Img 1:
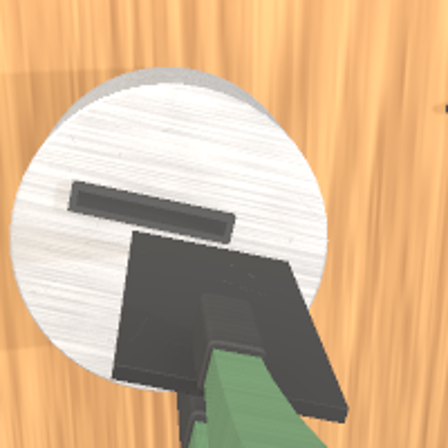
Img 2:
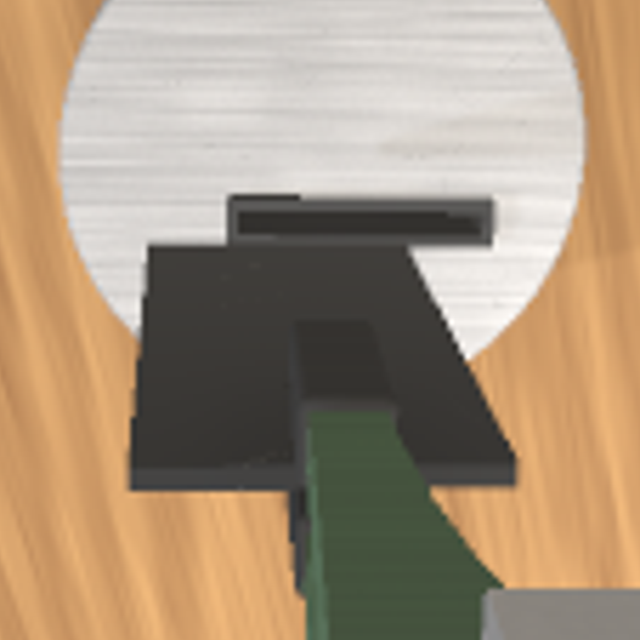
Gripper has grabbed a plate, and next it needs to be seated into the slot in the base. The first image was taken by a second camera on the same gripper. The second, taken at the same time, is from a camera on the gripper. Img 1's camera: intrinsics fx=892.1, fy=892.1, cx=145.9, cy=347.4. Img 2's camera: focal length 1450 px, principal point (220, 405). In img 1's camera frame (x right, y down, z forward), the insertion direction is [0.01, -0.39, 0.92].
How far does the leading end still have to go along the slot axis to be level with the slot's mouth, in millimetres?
Hard to tell from this far: about 17 to 45 mm. A closer look would help.
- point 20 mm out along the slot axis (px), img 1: (151, 231)
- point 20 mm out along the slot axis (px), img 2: (372, 254)
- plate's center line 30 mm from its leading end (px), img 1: (214, 285)
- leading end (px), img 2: (276, 252)
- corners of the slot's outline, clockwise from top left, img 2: (239, 211), (483, 213), (481, 237), (238, 235)
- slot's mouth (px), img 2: (361, 224)
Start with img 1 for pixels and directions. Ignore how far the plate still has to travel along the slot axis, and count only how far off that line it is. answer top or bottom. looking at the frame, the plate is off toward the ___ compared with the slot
bottom
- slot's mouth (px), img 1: (151, 213)
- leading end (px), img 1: (209, 250)
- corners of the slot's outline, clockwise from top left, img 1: (78, 190), (227, 222), (223, 236), (75, 205)
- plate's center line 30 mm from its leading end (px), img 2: (288, 306)
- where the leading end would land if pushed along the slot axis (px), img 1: (205, 229)
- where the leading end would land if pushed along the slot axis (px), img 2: (271, 217)
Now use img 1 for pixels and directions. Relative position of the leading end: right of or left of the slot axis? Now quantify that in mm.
right, 16.3 mm
